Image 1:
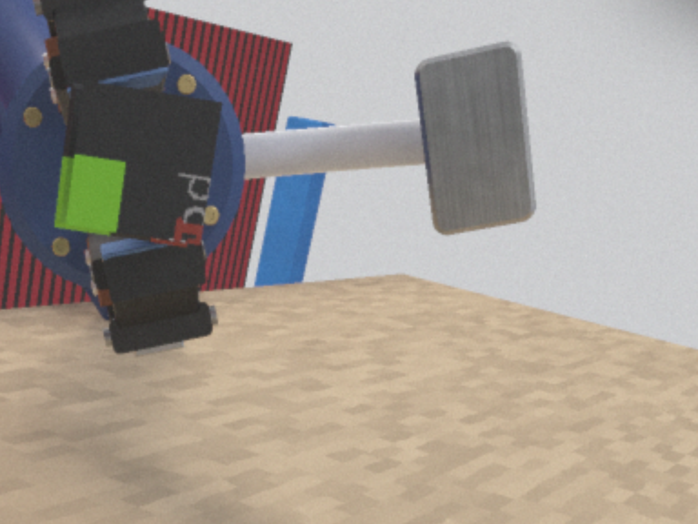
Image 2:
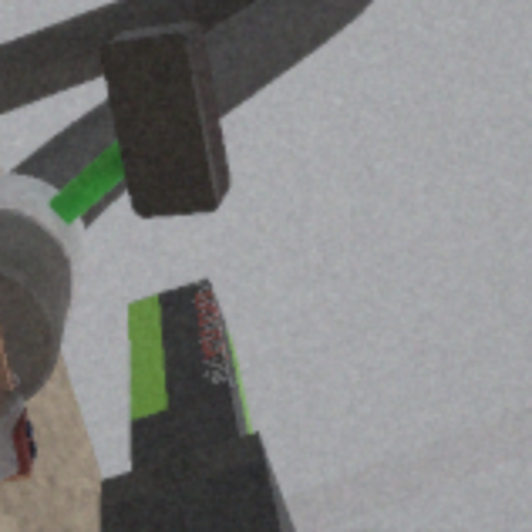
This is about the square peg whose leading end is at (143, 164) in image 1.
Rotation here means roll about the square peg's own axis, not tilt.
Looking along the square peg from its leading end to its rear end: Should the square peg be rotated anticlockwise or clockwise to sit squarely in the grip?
anticlockwise

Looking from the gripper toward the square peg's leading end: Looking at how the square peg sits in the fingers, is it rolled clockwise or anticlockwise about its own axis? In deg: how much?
19.8° anticlockwise

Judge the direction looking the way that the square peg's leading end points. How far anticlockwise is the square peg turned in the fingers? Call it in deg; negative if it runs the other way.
+19.8
